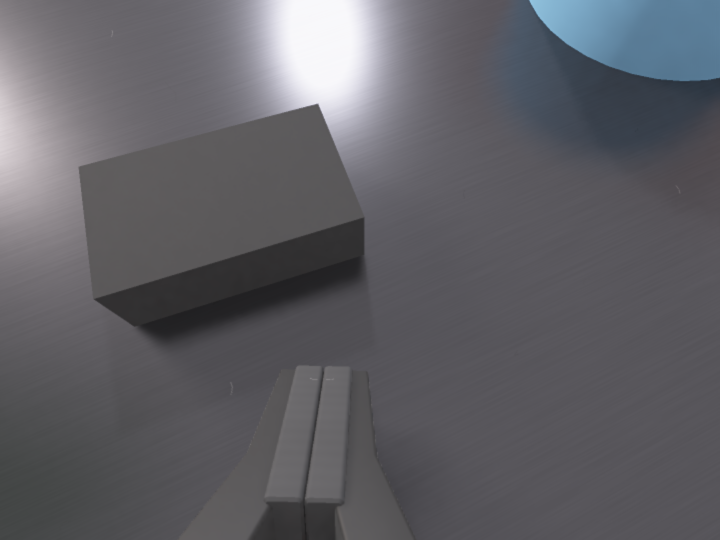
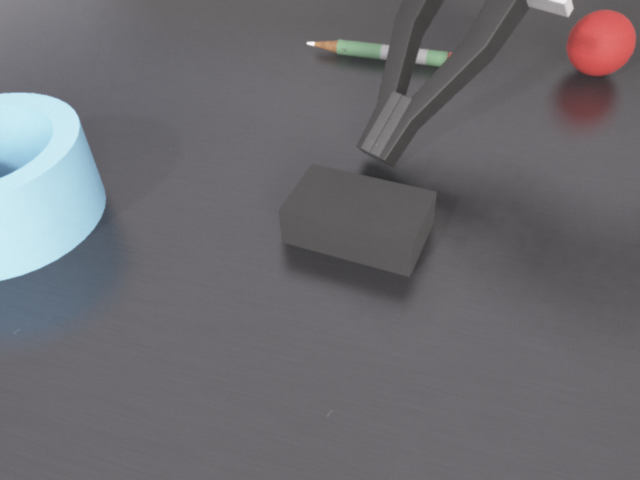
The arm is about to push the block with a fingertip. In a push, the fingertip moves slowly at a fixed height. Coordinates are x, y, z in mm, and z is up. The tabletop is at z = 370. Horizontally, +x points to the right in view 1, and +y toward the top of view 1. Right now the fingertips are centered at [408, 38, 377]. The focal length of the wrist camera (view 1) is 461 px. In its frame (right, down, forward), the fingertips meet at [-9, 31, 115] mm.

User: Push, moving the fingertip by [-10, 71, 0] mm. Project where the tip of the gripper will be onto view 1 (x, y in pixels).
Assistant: [300, 162]

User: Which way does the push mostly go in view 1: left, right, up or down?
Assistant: up

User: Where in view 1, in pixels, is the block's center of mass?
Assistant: [228, 212]

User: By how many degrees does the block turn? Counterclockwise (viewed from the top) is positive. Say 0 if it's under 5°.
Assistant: 48
